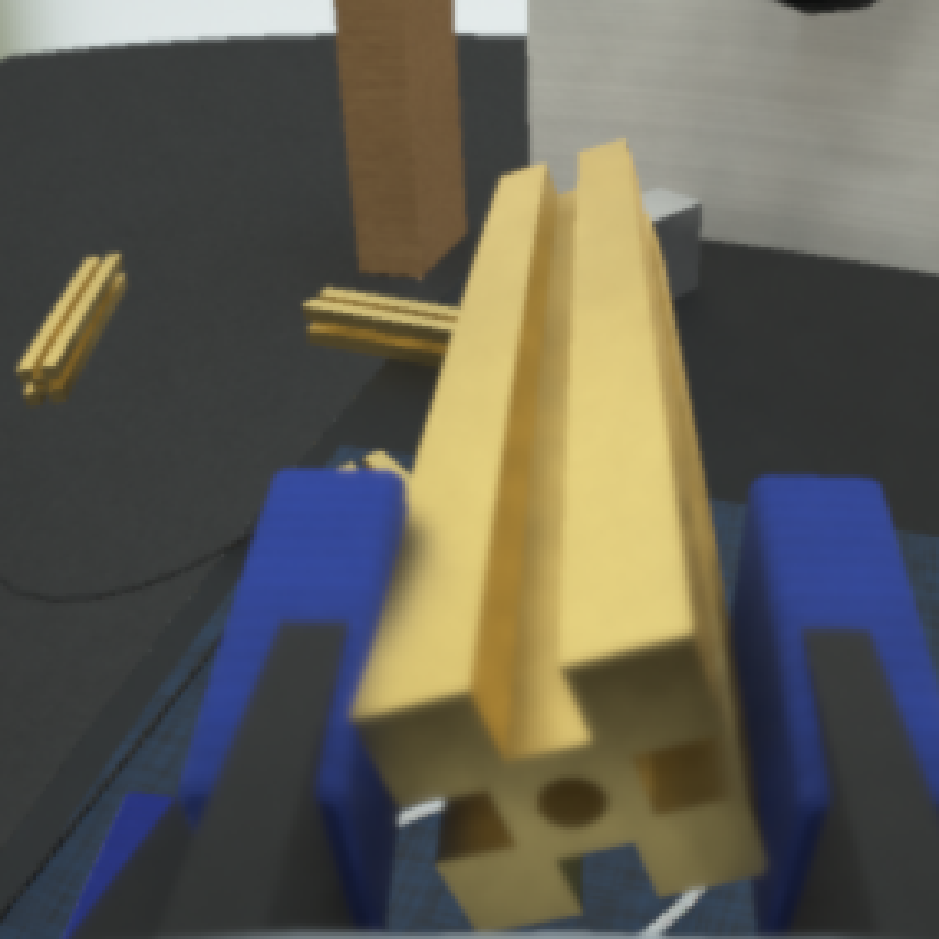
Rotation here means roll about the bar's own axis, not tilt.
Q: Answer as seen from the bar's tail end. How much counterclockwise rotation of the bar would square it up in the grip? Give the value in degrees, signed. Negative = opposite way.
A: -19

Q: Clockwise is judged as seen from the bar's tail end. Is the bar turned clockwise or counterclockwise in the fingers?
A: counterclockwise

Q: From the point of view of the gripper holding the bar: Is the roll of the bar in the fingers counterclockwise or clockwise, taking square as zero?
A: counterclockwise

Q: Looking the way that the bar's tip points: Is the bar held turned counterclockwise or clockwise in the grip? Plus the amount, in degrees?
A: counterclockwise, 19°
